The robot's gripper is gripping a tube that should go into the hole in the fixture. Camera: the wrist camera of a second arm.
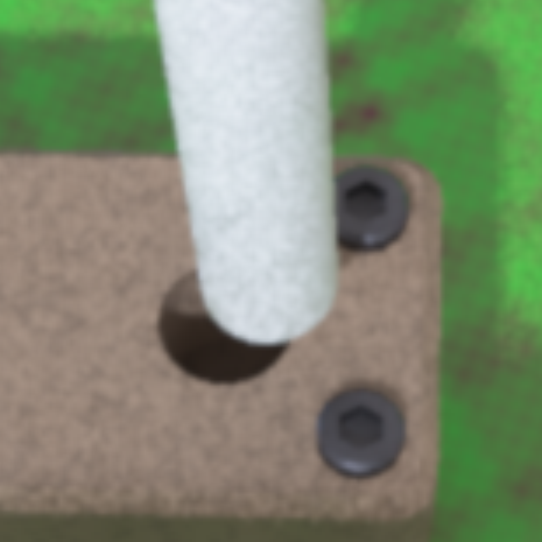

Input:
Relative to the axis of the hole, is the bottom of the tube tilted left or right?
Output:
Right
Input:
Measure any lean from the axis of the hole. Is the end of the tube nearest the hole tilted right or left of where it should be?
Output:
right
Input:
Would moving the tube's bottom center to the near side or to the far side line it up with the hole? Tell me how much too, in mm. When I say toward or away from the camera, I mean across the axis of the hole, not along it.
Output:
Far side, 2 mm
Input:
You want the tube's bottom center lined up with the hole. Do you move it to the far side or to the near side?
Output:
Far side
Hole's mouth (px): (225,322)
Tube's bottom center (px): (269,280)
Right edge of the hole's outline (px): (293,319)
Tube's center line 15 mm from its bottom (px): (256,157)
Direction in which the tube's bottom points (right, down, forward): [0.05, 0.27, 0.96]
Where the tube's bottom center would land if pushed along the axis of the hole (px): (271,345)
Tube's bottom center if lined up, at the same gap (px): (220,256)
